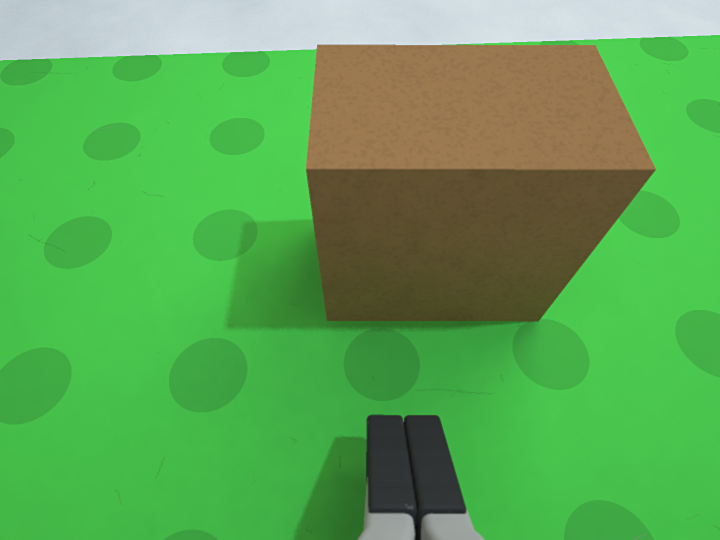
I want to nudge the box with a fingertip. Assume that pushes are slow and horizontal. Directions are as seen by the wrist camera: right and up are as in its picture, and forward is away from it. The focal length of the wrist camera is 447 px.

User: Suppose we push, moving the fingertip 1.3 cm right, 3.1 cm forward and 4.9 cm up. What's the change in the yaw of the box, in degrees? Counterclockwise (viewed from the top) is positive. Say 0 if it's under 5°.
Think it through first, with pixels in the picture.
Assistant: The push goes from [402, 444] to [436, 243].
In the picture, it goes mostly up.
The center of mass is at [442, 201]. Projected to the push's height, it's at [432, 244].
The push's line passes through the center of mass.
Pushing up, through the center of mass, slides it with almost no turn.
Answer: 0
